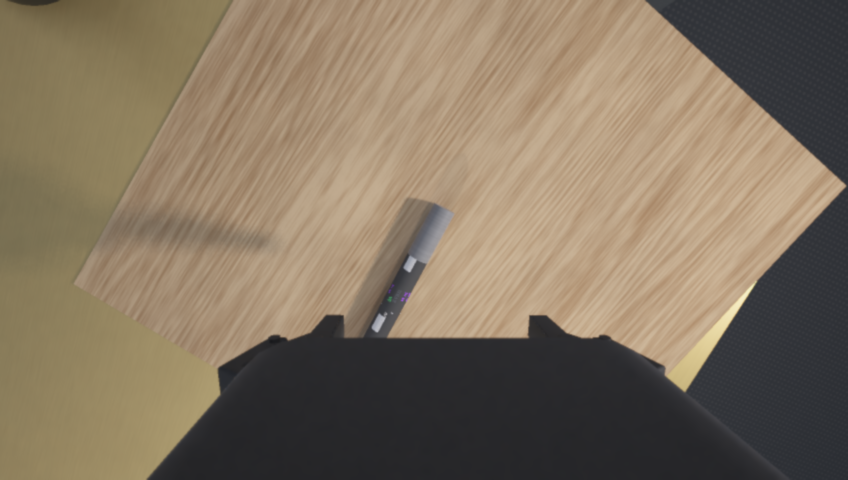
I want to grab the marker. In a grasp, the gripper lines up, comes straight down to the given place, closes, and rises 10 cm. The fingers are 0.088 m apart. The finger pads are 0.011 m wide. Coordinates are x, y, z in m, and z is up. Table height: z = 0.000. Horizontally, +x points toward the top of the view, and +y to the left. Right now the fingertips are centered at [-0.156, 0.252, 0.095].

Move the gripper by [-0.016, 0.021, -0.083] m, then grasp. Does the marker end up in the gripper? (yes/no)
no

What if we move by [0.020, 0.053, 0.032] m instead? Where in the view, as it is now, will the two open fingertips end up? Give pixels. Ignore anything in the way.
[181, 313] and [418, 313]

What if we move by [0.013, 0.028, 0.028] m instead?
[256, 326] and [482, 326]

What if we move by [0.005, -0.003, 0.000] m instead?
[351, 315] and [536, 315]

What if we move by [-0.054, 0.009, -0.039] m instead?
[347, 377] and [489, 377]
